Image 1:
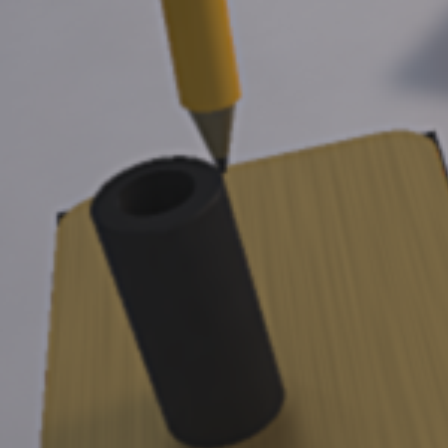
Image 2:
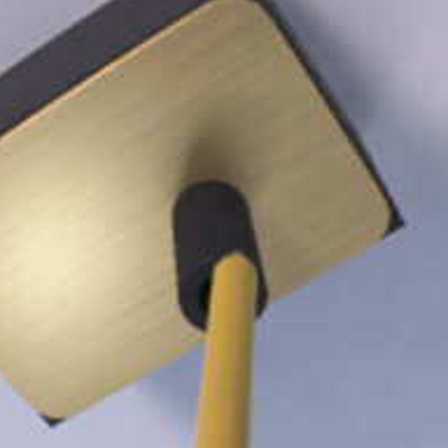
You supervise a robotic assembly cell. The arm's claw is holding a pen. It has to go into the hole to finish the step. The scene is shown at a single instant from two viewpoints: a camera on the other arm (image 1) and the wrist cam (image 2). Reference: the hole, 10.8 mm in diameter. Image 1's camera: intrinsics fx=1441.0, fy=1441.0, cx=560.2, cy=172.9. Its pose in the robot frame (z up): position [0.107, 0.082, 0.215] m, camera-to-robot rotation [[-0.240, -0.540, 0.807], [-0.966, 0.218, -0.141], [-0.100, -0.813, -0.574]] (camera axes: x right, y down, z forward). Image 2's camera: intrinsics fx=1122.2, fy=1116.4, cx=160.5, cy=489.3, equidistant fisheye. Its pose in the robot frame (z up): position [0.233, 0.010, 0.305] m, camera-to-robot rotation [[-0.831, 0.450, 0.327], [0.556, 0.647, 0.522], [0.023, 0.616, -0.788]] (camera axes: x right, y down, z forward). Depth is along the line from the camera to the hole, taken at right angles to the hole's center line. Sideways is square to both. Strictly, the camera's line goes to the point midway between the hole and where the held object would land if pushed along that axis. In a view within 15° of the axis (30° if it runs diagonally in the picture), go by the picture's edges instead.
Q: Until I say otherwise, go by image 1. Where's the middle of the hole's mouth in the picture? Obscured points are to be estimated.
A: [156, 192]
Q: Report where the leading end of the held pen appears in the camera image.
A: [223, 172]
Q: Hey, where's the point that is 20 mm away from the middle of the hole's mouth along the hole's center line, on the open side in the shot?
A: [116, 67]
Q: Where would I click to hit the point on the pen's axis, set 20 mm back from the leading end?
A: [199, 31]
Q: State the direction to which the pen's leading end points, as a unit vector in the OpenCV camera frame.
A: [0.03, 0.87, 0.50]
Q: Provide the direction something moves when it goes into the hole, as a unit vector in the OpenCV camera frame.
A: [0.10, 0.81, 0.57]
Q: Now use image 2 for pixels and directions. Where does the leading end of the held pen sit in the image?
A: [237, 251]
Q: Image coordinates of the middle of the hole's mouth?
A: [223, 297]
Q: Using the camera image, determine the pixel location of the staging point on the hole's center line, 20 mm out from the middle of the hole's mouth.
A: [230, 347]
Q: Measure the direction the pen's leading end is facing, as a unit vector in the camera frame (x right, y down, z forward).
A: [0.09, -0.59, 0.80]
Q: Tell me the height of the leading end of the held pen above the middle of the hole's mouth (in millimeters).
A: 7 mm
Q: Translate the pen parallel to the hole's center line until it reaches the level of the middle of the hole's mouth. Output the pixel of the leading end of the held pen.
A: [234, 236]
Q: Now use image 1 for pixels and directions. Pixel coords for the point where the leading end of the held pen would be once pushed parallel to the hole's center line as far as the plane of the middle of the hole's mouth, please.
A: [235, 213]
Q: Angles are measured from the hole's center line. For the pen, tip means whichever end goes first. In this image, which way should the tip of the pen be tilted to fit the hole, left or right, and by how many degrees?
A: Right, 5 degrees
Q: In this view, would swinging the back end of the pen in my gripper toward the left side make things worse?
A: No
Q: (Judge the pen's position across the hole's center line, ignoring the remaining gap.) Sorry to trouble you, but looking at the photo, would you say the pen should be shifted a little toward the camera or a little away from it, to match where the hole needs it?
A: away
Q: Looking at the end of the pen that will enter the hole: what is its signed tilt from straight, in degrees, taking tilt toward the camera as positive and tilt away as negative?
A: 4°
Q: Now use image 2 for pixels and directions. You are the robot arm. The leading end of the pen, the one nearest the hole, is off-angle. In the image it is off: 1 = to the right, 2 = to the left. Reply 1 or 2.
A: 1
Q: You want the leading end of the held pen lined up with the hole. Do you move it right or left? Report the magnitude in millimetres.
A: left, 4 mm
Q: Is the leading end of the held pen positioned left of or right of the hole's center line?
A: right
